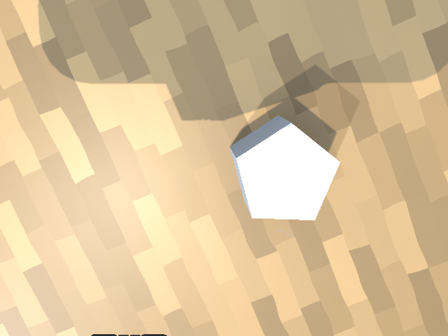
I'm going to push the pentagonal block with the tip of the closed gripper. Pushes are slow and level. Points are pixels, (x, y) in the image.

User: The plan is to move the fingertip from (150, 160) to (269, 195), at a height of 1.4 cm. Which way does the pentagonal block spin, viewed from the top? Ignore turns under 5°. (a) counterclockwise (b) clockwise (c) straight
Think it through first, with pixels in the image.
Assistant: In the image, it goes mostly right.
The center of mass is at (280, 169).
The push's line passes below the center of mass.
Pushing right, below the center of mass, turns it counterclockwise.
Answer: a
